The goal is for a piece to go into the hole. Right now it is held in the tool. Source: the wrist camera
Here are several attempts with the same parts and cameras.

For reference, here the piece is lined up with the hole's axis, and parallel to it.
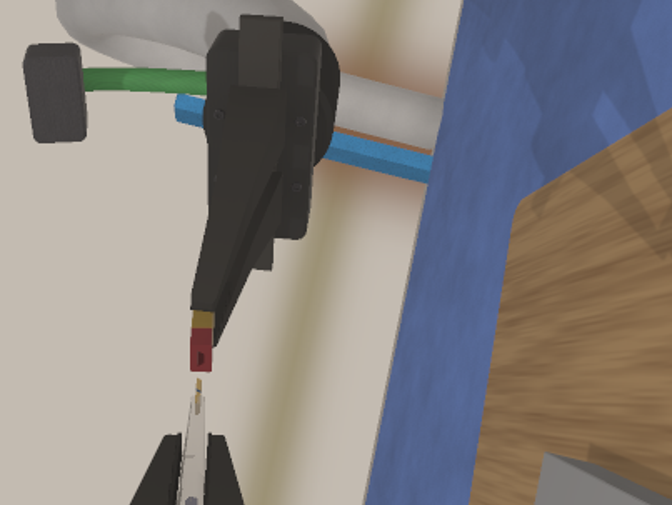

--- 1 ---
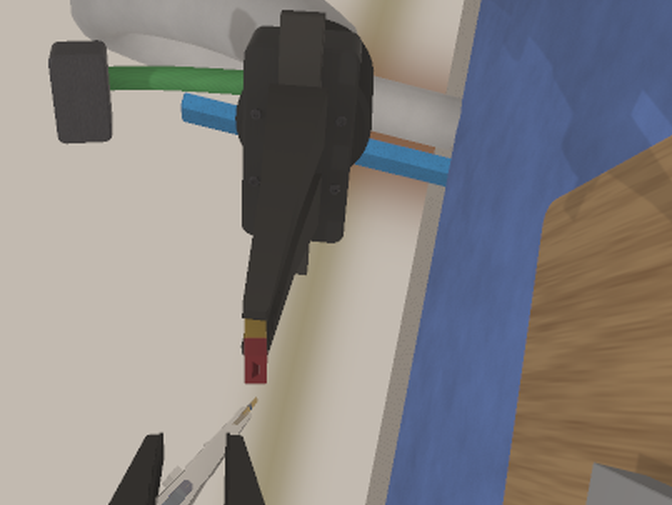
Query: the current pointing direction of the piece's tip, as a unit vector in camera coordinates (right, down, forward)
[0.41, -0.28, 0.87]

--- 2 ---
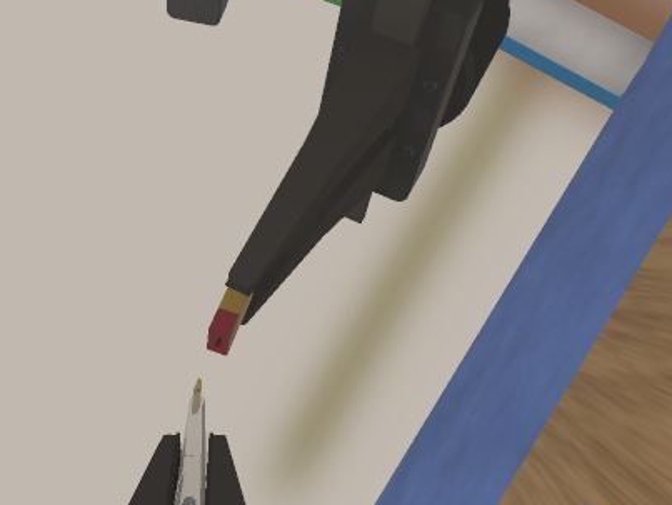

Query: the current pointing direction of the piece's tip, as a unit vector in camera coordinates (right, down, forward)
[-0.01, -0.52, 0.85]

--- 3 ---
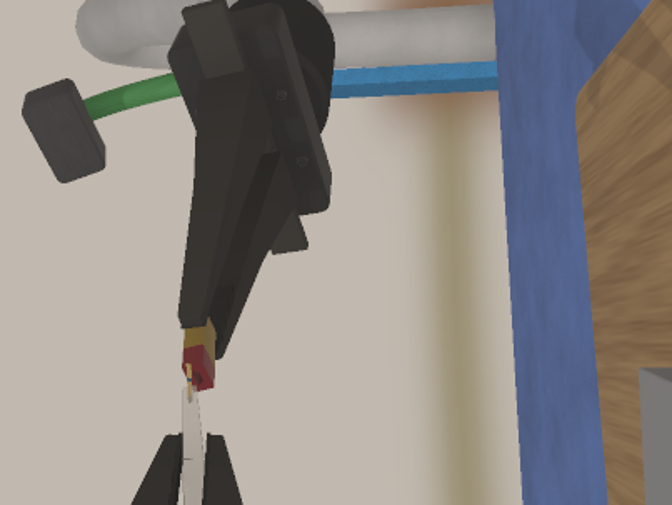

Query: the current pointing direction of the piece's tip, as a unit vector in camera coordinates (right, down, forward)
[-0.10, -0.79, 0.60]

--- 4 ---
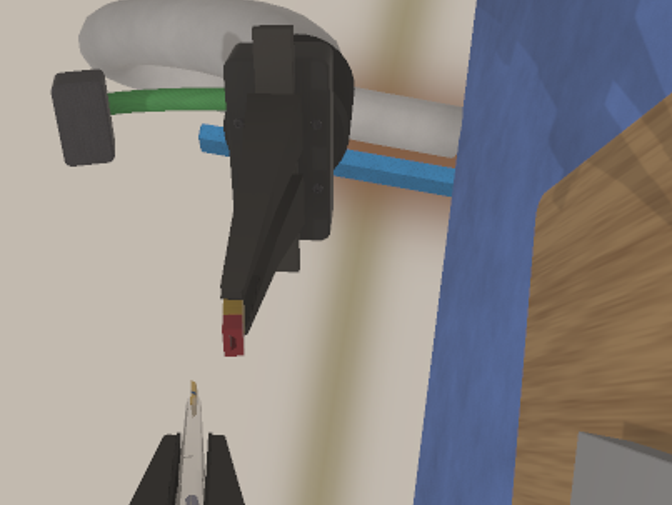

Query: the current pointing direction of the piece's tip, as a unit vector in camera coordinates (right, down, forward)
[-0.05, -0.48, 0.88]

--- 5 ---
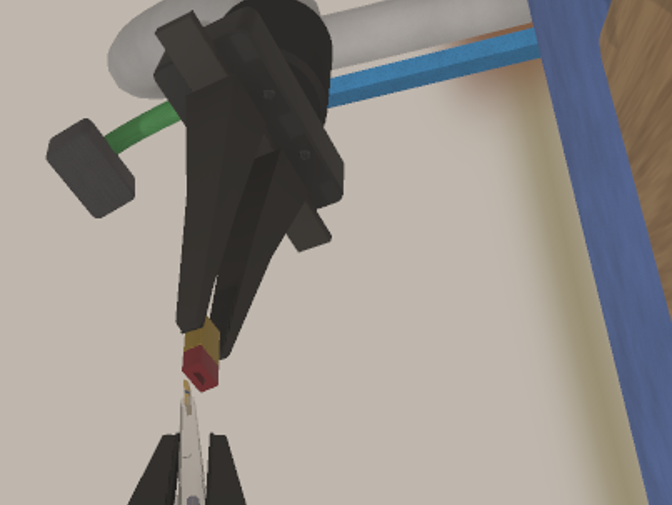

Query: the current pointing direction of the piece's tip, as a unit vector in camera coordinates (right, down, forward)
[-0.11, -0.50, 0.86]

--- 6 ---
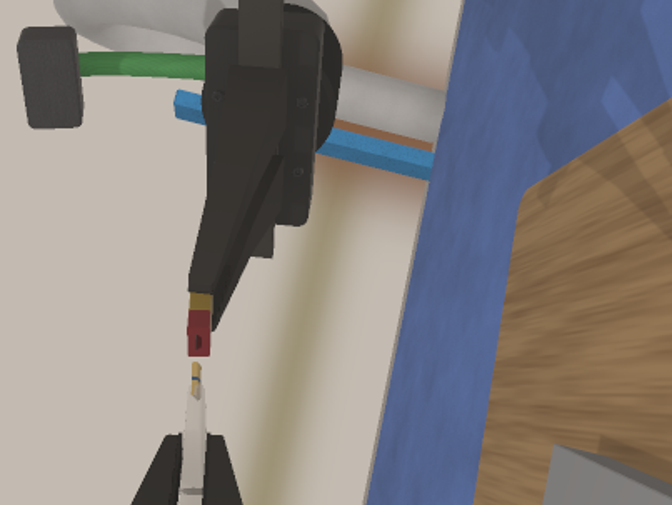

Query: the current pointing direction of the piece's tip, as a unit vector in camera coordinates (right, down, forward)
[-0.01, -0.84, 0.54]
